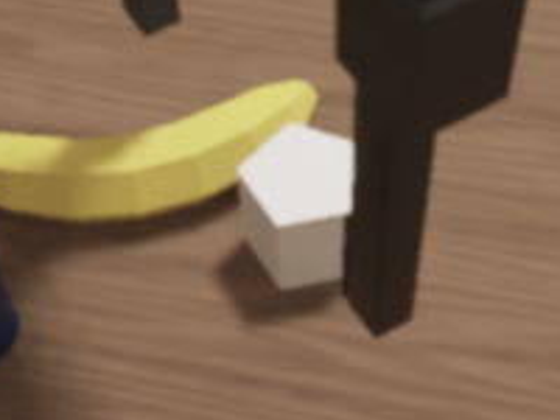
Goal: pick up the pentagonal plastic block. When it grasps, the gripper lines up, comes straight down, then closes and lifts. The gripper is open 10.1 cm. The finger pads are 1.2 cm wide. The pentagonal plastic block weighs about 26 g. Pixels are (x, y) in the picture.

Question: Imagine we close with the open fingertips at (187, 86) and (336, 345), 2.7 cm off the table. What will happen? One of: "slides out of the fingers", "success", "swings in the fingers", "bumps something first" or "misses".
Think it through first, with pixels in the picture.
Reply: Way in: clear.
The fingers overlap it by 0.5 cm from their tips.
Width at the pads: 2.6 cm
Once gripped, the pads press on it about 20° from head-on.
Weight: about 26 g
Center of mass: (305, 208), 1.4 cm horizontally from the middle of where it's gripped
The pads can hold that.
Answer: success
